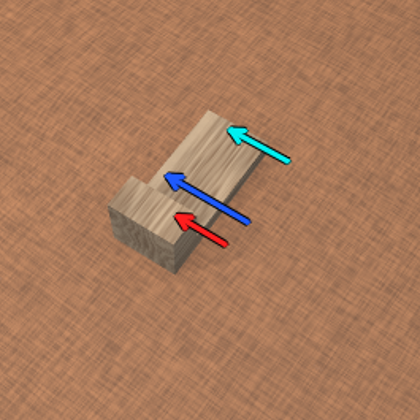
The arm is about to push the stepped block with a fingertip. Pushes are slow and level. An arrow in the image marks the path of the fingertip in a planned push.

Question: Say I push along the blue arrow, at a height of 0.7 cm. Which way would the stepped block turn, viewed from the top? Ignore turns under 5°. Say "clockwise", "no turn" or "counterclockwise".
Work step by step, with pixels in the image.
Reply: The push goes from [247, 222] to [168, 176].
In the image, it goes mostly left.
The center of mass is at [180, 199]. Projected to the push's height, it's at [180, 204].
The push's line passes above the center of mass.
Pushing left, above the center of mass, turns it counterclockwise.
Answer: counterclockwise
